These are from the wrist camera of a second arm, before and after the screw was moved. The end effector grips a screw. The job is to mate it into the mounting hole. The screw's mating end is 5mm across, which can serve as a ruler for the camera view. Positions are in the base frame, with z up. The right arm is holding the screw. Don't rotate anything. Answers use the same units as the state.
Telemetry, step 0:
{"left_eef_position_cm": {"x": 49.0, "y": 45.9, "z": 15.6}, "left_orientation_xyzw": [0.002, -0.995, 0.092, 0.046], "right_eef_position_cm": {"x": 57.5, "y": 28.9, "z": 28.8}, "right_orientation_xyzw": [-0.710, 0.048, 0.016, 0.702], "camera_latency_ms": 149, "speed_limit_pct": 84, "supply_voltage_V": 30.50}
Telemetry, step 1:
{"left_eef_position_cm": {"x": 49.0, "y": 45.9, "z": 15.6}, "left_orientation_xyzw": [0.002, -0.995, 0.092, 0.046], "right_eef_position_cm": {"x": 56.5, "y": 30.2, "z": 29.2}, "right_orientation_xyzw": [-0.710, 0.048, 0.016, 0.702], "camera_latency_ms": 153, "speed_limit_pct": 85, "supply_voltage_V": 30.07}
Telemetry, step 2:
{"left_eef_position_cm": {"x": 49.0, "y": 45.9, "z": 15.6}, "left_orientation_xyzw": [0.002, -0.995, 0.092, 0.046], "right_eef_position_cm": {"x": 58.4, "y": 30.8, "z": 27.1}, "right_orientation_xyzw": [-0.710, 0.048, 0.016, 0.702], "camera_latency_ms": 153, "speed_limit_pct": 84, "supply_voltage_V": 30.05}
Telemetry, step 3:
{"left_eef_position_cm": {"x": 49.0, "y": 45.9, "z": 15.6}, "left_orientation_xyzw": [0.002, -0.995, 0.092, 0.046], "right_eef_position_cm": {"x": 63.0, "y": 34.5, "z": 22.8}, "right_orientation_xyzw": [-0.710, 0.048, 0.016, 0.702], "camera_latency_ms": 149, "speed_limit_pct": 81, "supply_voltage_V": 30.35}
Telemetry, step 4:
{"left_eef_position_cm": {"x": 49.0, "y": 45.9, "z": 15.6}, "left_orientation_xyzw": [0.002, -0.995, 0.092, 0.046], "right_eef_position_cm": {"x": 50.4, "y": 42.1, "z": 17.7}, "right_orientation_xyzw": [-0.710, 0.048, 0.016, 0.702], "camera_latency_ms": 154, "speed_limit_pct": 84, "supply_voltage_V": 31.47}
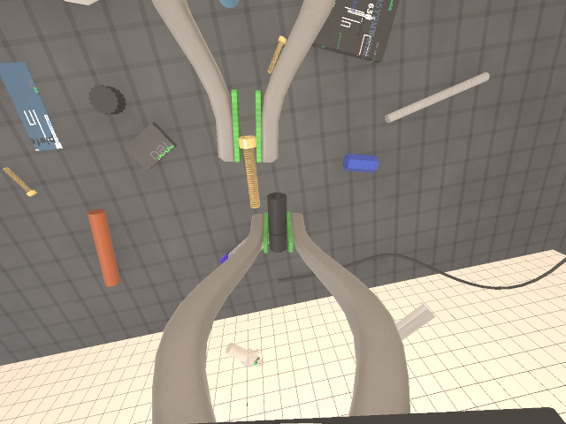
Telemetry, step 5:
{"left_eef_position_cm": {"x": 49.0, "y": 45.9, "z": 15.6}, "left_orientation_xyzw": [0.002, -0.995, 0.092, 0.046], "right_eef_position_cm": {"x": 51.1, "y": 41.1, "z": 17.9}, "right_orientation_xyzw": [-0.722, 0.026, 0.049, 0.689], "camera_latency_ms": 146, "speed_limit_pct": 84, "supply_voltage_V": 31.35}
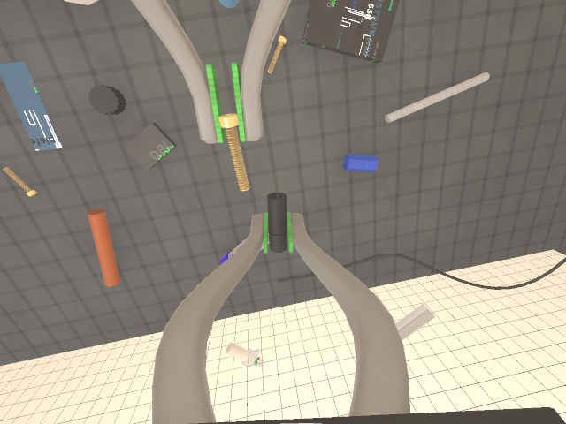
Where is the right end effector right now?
{"x": 51.1, "y": 41.1, "z": 17.9}

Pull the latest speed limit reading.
84%
